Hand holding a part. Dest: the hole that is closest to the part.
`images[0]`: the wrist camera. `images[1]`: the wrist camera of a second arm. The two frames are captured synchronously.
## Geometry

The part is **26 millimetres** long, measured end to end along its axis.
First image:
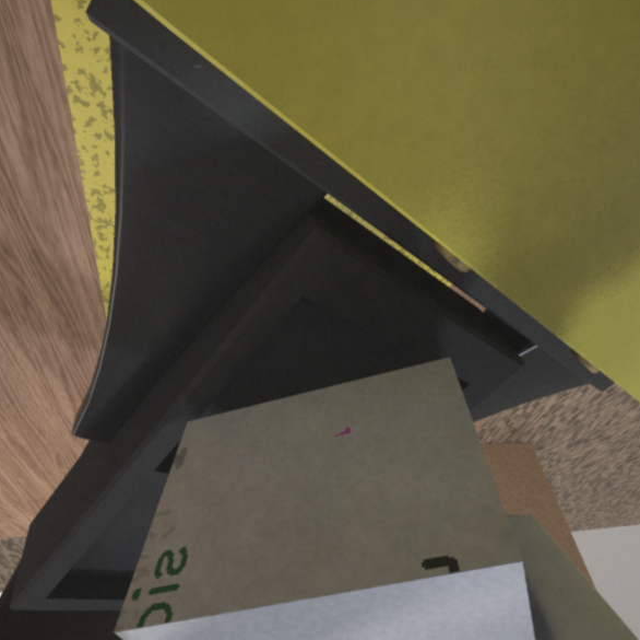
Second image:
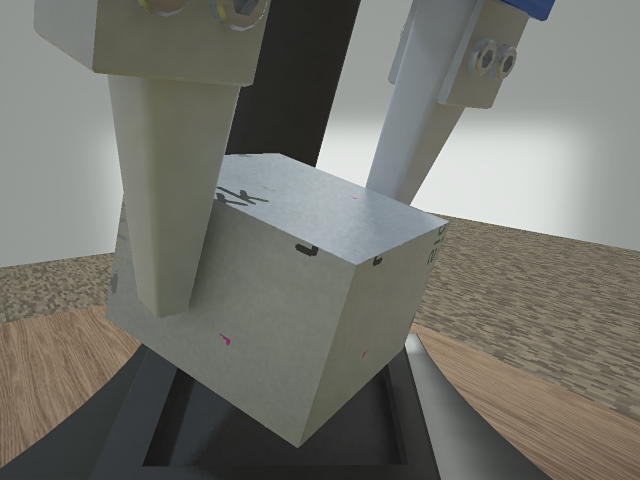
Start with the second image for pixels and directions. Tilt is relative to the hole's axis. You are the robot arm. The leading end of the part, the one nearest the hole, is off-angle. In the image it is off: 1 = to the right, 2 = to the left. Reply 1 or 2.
2
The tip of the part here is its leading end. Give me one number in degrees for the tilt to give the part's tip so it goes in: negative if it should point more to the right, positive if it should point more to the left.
-15°
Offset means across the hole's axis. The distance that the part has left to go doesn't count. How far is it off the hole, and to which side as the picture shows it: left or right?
2.3 mm to the left
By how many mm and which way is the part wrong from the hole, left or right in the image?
2.3 mm left
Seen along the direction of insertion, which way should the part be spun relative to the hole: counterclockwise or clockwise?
It should be spun counterclockwise.
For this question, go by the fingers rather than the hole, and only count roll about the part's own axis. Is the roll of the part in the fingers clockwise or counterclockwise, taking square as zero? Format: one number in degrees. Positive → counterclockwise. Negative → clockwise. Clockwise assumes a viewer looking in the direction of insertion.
12
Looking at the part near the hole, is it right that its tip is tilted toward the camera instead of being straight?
Yes
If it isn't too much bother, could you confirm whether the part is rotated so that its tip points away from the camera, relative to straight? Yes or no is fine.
No
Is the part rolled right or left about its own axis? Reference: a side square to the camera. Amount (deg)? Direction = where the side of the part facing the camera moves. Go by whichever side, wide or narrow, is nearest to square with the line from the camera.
29 degrees left
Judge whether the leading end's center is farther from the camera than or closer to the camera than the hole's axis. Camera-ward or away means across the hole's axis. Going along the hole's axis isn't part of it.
closer
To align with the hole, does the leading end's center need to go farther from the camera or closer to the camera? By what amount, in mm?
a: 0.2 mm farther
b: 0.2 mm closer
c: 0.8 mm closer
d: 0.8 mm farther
d
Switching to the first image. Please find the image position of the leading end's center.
[351, 474]
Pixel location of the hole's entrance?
[321, 424]
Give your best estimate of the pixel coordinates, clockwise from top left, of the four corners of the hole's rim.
[302, 295], [470, 384], [333, 505], [153, 470]
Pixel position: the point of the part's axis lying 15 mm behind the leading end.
[356, 574]
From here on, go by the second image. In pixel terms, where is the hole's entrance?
[282, 377]
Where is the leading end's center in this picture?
[267, 335]
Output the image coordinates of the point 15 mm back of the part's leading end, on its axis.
[288, 256]
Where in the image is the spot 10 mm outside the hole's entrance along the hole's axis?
[281, 331]
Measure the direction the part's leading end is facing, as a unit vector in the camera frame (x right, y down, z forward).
[-0.26, 0.91, 0.32]
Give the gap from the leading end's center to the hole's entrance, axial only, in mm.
9.9
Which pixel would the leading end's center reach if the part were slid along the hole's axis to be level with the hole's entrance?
[269, 380]
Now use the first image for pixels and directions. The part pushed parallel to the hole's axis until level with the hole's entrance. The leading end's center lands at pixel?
[334, 424]
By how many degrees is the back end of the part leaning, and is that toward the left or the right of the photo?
13°, toward the left.
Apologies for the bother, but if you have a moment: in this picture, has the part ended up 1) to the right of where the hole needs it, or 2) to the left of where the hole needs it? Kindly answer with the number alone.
1
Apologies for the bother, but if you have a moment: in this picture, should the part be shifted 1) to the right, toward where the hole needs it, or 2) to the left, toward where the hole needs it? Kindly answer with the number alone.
2
